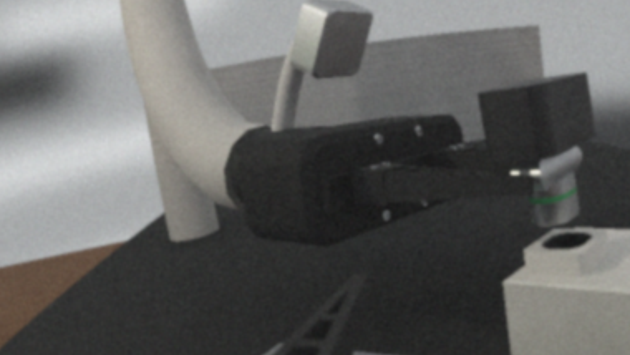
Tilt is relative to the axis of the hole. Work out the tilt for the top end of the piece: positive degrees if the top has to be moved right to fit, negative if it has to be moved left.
+4°
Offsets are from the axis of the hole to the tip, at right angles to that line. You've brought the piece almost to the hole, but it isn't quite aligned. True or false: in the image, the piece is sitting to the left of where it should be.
True
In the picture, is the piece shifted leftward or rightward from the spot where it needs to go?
It's shifted leftward.
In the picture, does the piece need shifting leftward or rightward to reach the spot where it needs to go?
It needs shifting rightward.
